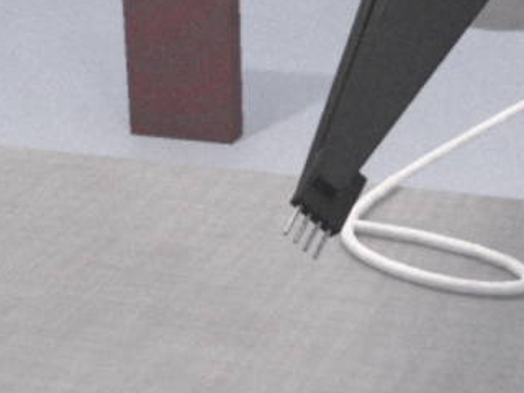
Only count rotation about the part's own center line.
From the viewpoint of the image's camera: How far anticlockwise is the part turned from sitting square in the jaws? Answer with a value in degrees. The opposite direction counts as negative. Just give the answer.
-8
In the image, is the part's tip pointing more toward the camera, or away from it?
Toward
